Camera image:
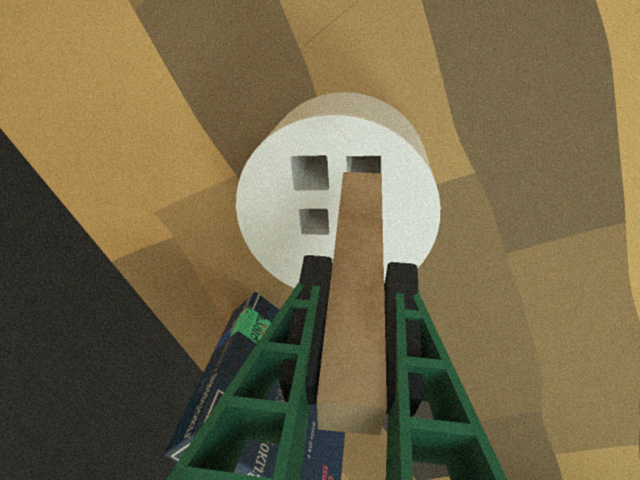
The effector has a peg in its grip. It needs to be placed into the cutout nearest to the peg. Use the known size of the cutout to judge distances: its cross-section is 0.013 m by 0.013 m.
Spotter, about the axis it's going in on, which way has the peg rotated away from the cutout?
Clockwise
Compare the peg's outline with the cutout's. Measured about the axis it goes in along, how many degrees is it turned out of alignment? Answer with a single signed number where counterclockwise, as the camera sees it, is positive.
-5 degrees
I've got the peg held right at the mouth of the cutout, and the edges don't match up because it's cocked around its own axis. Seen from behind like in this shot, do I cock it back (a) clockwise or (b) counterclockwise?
b
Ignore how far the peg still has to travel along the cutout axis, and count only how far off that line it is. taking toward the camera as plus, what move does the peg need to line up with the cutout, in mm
-5 mm
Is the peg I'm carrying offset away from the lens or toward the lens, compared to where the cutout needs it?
It's offset toward the lens.
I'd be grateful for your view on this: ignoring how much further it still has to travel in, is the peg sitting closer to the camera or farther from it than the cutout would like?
closer
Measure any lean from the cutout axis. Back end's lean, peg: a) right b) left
a
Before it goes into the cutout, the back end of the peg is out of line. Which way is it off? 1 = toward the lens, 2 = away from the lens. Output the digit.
2
